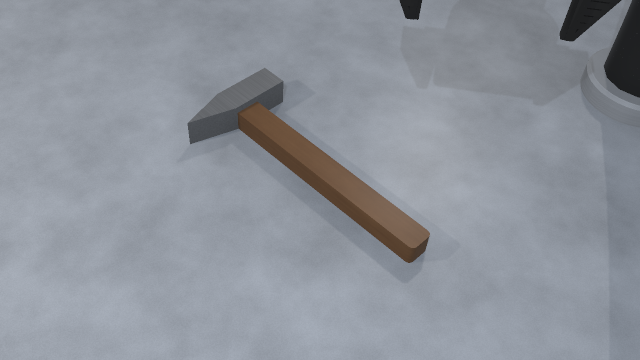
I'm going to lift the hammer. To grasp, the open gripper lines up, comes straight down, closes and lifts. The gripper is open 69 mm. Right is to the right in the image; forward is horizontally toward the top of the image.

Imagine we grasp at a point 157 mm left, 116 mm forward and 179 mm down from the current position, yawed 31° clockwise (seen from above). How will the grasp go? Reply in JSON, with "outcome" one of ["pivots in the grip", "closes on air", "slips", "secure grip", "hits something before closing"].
{"outcome": "secure grip"}
